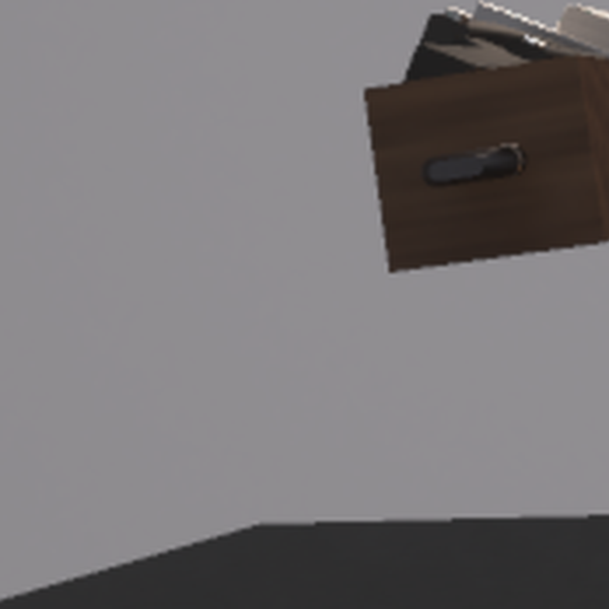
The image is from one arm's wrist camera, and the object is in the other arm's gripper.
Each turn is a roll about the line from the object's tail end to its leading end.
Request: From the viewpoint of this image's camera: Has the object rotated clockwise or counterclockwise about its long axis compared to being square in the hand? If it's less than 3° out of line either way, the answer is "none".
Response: counterclockwise
